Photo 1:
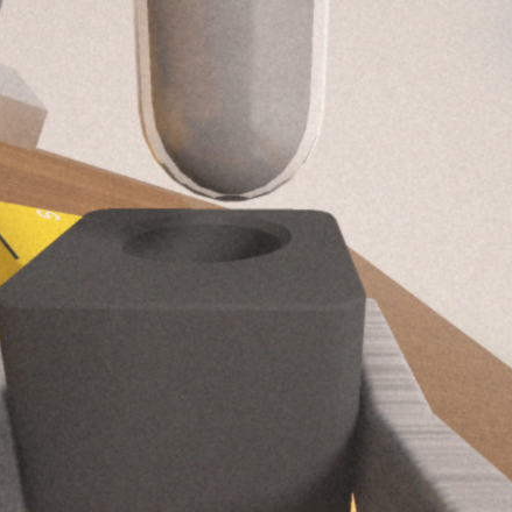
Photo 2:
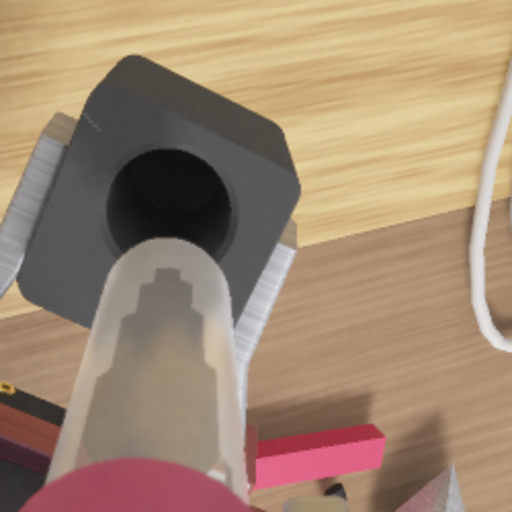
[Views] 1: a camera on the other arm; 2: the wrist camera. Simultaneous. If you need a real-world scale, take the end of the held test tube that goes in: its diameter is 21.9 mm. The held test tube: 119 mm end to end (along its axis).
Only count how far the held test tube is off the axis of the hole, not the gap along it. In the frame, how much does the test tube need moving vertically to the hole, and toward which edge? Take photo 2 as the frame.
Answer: 11 mm, toward the top edge

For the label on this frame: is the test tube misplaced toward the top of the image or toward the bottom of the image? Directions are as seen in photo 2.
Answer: Bottom

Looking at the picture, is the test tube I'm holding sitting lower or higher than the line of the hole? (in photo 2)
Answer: lower
